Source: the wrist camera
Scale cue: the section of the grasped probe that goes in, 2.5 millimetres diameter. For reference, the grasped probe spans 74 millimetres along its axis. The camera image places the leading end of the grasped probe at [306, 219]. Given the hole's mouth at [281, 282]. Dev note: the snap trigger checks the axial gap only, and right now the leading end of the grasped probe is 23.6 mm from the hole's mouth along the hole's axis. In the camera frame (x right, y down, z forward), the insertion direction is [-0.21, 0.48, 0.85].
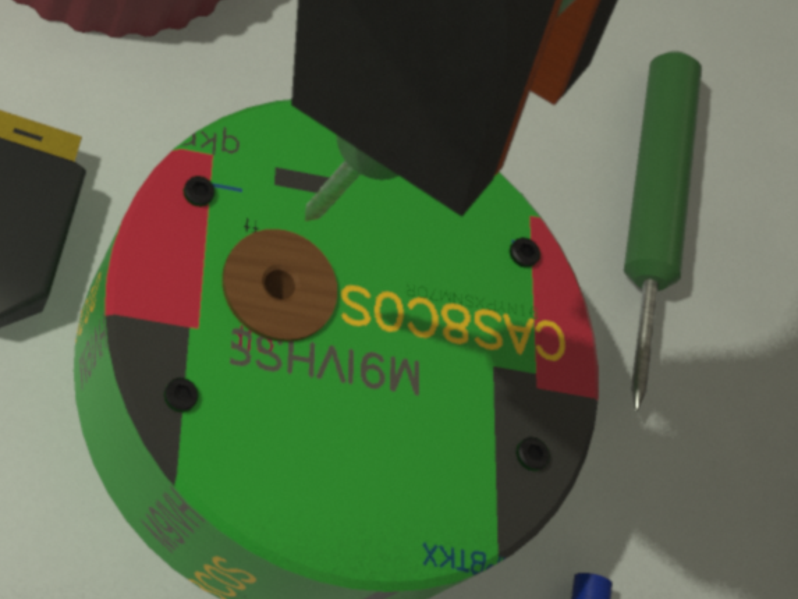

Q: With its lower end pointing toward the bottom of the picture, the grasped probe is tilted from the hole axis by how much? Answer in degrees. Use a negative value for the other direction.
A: -4
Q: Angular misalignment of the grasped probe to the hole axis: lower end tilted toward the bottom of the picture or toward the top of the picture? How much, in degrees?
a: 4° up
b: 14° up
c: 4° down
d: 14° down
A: a
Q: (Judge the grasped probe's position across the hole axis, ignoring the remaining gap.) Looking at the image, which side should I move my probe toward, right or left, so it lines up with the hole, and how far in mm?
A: Right, 3.9 mm
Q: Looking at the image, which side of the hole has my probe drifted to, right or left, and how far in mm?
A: Left, 3.9 mm
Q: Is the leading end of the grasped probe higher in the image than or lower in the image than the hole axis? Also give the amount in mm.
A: 0.9 mm lower
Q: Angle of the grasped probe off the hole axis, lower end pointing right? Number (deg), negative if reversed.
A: 0
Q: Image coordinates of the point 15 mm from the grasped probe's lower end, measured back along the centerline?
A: [343, 177]
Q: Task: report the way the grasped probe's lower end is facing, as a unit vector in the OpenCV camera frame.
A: [-0.21, 0.41, 0.89]
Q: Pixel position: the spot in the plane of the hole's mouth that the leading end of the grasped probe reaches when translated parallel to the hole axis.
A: [255, 286]
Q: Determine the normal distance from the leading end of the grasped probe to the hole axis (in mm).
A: 4.0
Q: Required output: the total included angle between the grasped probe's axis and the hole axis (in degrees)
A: 4
